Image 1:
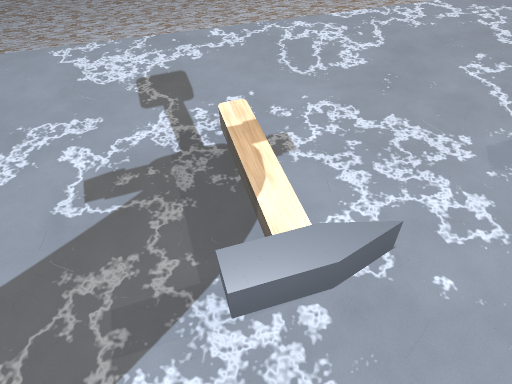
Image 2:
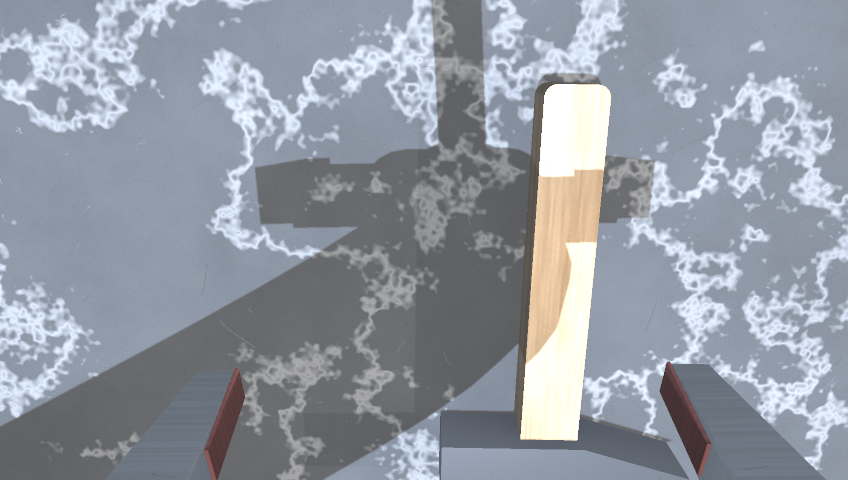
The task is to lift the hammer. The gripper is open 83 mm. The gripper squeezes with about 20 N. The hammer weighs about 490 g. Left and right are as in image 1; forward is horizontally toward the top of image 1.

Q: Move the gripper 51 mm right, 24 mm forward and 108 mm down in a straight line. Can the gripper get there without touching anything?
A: Yes.
